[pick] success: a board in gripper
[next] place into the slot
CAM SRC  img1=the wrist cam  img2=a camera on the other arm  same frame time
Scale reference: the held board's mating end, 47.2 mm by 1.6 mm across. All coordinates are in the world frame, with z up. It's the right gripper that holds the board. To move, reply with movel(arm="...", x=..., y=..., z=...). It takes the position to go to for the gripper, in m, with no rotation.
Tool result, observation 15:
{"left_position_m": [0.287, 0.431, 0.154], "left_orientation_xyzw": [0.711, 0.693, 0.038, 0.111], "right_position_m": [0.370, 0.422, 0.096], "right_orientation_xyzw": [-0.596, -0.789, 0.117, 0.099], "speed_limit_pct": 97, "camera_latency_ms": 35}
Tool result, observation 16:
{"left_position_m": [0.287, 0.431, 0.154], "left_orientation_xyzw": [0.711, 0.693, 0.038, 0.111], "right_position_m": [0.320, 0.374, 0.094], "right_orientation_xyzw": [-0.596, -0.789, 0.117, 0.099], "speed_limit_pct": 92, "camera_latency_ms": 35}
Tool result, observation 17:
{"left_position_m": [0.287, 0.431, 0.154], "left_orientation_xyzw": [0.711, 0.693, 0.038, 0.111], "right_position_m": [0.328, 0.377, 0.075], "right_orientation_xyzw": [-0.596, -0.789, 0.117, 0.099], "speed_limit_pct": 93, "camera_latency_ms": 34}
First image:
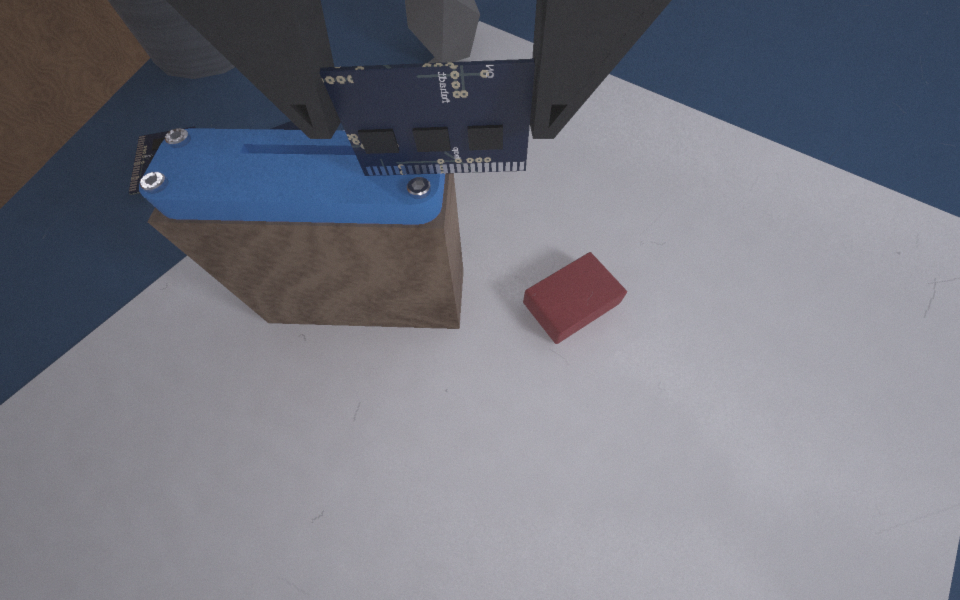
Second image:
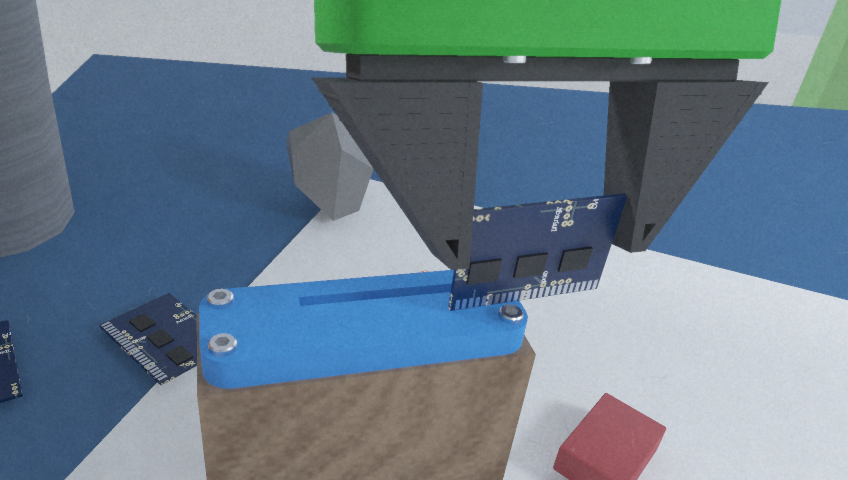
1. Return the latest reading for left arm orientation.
[0.711, 0.693, 0.038, 0.111]
